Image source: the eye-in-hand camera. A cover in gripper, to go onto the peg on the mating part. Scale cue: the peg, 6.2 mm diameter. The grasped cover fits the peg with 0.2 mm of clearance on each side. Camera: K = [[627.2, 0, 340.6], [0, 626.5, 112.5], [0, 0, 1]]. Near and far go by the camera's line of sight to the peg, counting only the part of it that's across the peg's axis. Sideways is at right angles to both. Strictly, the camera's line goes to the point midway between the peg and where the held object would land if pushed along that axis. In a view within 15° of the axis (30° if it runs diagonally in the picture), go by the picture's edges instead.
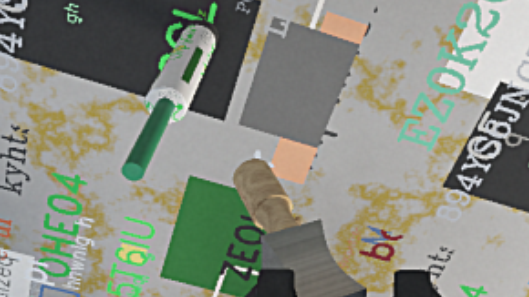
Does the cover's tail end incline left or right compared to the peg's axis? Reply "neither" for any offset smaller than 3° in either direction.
Right
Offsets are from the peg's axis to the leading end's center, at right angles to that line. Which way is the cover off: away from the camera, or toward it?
toward
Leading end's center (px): [251, 174]
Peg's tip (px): [132, 172]
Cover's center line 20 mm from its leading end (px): [277, 219]
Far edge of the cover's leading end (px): [246, 190]
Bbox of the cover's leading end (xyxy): [232, 158, 270, 190]
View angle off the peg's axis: 40°
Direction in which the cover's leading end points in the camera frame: [-0.43, -0.48, 0.76]
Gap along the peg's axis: 2.4 mm
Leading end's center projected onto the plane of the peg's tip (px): [252, 169]
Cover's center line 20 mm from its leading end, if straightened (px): [240, 222]
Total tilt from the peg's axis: 26°
